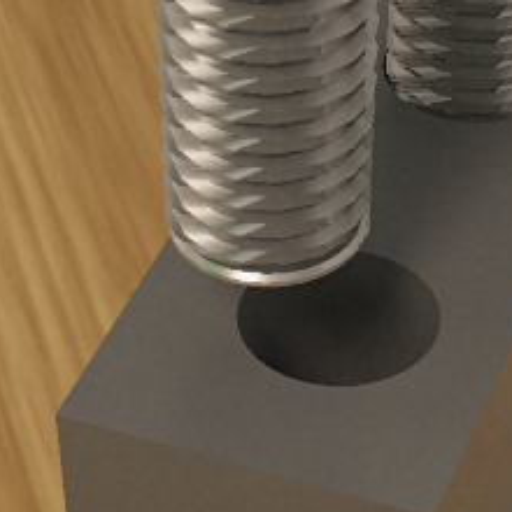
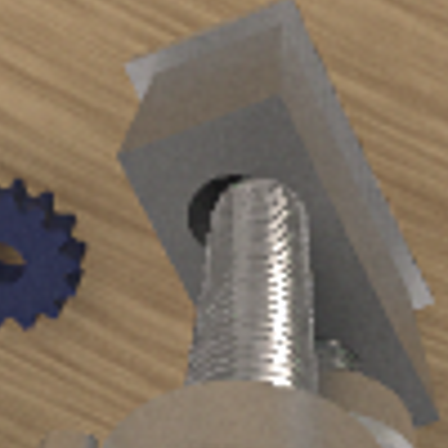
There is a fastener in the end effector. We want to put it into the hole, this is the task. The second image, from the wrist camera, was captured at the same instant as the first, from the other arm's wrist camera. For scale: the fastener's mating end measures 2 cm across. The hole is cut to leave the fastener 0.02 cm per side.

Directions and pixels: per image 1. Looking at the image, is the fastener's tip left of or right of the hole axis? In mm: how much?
7.0 mm left
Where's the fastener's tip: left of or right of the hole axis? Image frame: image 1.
left
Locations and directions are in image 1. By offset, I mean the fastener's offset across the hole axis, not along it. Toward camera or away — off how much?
1.0 mm away from the camera.
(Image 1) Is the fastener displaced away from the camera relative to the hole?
Yes
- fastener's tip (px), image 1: (268, 225)
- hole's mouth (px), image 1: (338, 315)
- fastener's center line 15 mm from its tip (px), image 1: (267, 97)
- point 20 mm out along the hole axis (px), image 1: (342, 155)
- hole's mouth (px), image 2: (234, 217)
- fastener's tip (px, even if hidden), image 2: (260, 220)
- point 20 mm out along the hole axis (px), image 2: (230, 255)
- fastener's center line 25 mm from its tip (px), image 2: (257, 271)
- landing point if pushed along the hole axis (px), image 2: (261, 201)
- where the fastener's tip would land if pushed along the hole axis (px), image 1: (268, 308)
